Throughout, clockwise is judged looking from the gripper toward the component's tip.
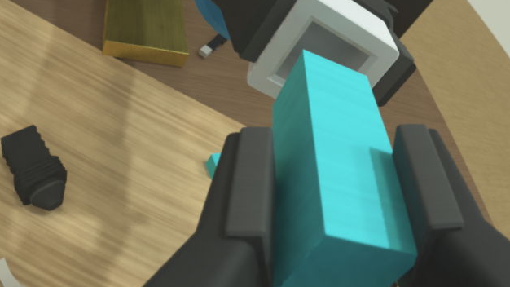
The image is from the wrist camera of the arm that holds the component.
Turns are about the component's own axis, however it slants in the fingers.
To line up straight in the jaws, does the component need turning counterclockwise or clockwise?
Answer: Counterclockwise

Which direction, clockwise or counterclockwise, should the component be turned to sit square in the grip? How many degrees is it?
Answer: 27° counterclockwise
